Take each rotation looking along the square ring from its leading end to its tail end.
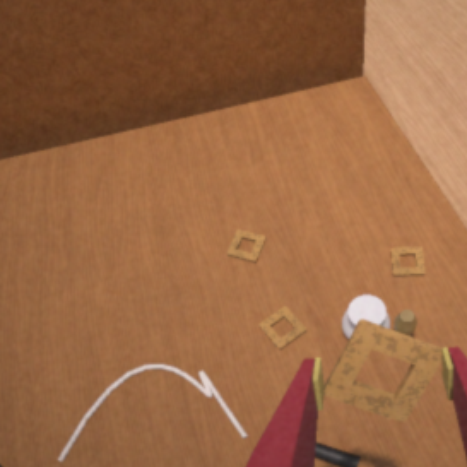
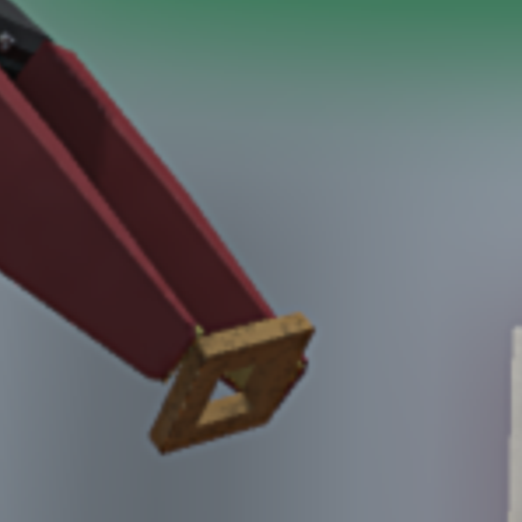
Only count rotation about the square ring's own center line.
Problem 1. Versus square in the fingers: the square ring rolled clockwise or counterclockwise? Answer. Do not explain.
counterclockwise
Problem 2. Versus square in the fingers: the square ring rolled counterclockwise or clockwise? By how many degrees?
counterclockwise, 29 degrees
